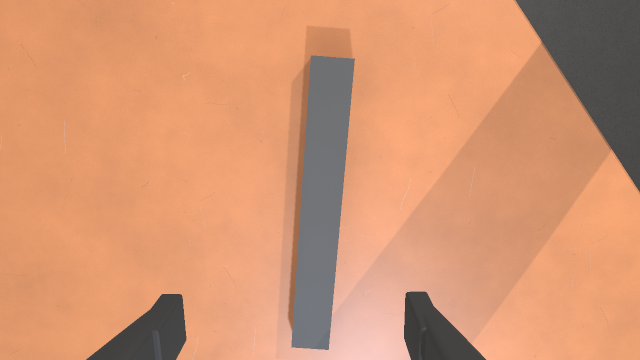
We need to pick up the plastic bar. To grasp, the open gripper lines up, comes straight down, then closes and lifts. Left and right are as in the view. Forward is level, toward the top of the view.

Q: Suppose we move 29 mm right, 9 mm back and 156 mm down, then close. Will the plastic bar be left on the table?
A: No.
